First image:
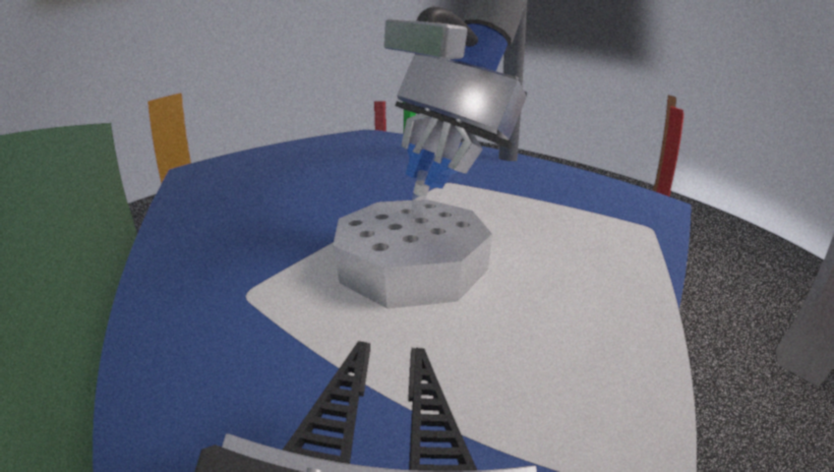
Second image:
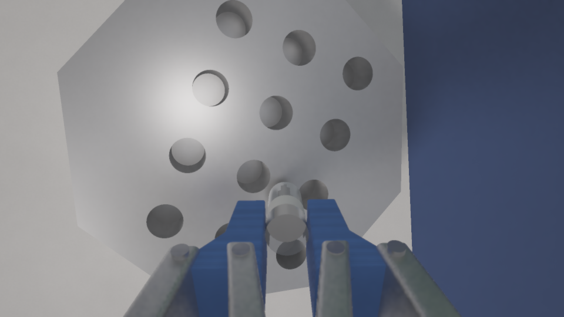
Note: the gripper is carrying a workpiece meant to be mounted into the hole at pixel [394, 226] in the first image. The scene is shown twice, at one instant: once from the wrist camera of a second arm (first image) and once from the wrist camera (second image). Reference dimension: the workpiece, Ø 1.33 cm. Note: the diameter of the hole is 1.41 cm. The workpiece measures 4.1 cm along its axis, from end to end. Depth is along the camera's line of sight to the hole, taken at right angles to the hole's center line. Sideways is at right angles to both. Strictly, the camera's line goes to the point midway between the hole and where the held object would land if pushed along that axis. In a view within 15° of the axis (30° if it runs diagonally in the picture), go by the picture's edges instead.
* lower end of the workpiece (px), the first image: (416, 211)
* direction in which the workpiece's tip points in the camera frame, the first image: [-0.20, 0.82, 0.54]
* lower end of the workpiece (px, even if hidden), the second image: (284, 196)
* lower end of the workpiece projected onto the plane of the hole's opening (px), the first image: (416, 214)
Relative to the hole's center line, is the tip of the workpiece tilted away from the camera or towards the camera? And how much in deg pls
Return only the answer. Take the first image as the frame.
away, 8°
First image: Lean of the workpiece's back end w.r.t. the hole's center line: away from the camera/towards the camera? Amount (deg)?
towards, 8°
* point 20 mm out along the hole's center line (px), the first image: (394, 206)
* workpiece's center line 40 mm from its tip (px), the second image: (286, 234)
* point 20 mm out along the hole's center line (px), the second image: (289, 114)
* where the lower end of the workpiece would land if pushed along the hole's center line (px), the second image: (282, 194)
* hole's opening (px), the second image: (276, 112)
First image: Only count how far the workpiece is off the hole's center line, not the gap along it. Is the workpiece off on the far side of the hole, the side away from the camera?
Yes
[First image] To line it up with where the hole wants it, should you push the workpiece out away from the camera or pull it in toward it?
Pull in
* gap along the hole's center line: 3.7 mm
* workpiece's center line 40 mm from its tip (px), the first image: (424, 174)
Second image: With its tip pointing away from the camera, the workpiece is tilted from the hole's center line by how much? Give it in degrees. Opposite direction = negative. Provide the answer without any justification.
11
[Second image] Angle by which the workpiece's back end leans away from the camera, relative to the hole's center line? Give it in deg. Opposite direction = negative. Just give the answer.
-11
